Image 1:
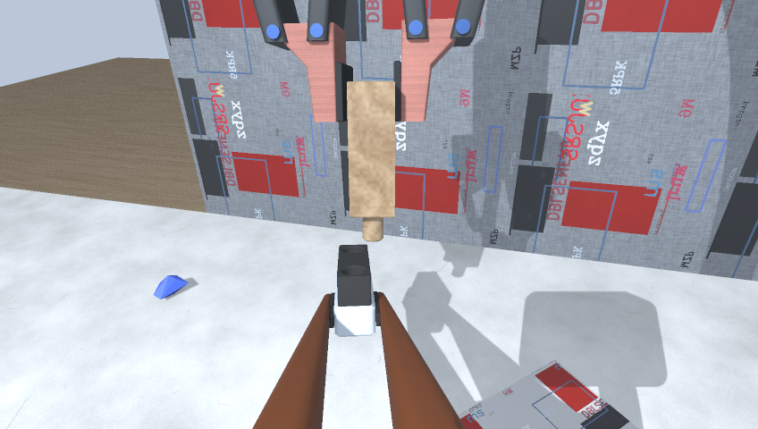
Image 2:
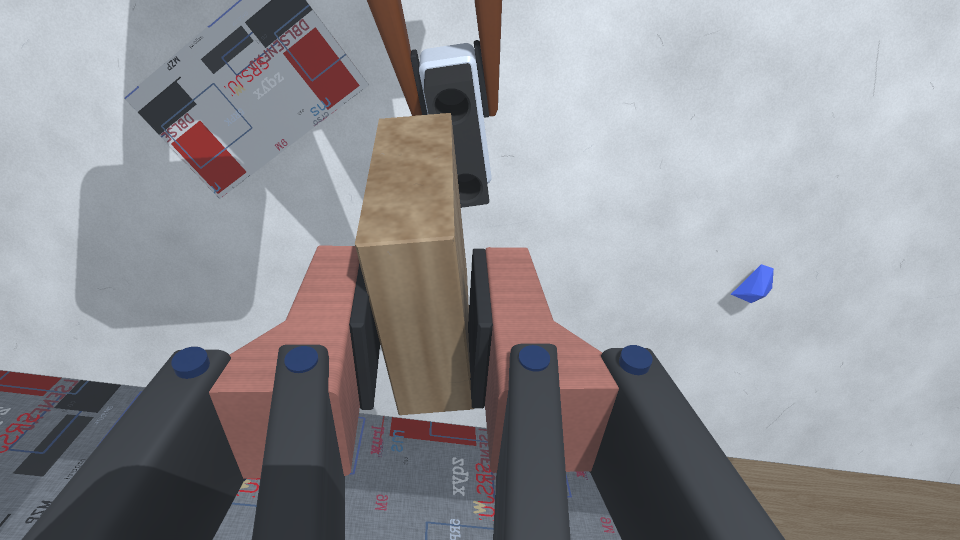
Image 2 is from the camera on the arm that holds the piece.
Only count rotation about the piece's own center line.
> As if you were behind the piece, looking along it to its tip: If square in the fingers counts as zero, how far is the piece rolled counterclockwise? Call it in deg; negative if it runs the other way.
6.7
